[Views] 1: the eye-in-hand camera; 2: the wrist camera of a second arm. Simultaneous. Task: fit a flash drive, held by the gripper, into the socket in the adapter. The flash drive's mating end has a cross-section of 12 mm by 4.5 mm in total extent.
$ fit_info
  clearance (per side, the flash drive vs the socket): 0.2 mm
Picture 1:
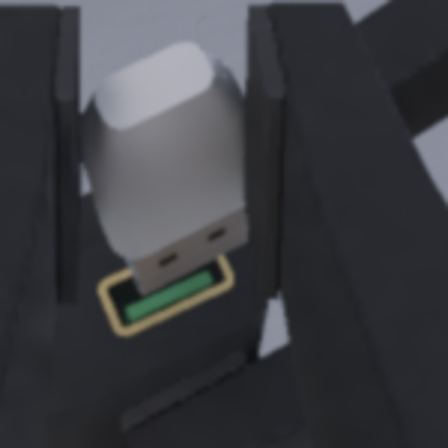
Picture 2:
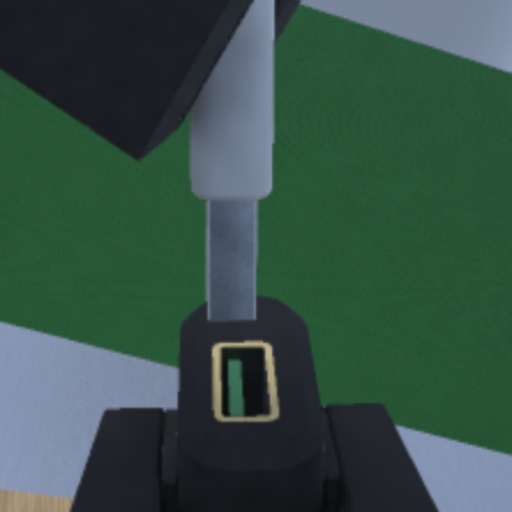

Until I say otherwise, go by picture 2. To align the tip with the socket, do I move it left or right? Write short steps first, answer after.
Tip at [229, 296], socket at [244, 380]
Gap along the axis ≈ 10.5 mm
Pushed straight in, it lands at [229, 387]
Its miss has a component of 14.3 px left
Scale that way ≈ 9.83 px/mm
Offset = 14.3 / 9.83 = 1.5 mm
So: Right
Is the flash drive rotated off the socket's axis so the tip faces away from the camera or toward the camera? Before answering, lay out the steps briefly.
If it were straight, the flash drive would be seen about 60° from end-on
It's seen about 67° from end-on
Its rear end leans 67 - 60 = 7° away from the camera, so its tip points toward the camera
So: Toward
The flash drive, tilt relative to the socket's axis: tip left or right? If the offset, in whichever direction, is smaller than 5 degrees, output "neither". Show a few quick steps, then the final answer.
Tip at [229, 296]
20 mm back along its center line: [230, 95]
If it were straight, that would be at [229, 102]
The difference has a component of 0.0 px right
At about 10.92 px/mm, that's 0.0 / 10.92 = 0.0 mm
Its rear end leans asin(0.0 / 20) = 0° that way
So: neither
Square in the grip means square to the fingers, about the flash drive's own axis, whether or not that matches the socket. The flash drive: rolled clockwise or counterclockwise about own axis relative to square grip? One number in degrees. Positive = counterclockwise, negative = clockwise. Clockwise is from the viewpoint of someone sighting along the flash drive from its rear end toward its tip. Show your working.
Across its tip, its midline runs from [206, 297] to [252, 296]
Square in the fingers, that would run from [208, 293] to [251, 300]
So it's rolled about 24° counterclockwise
So: 24
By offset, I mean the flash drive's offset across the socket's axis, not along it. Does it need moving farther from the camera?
Yes.
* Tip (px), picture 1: [187, 249]
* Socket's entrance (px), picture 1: [166, 284]
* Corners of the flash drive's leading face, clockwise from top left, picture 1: [124, 256], [229, 202], [249, 241], [142, 297]
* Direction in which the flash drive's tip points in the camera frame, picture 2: [0.00, 0.97, 0.25]
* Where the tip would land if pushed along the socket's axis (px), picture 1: [183, 292]
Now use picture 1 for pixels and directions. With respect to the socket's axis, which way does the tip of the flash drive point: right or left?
Right
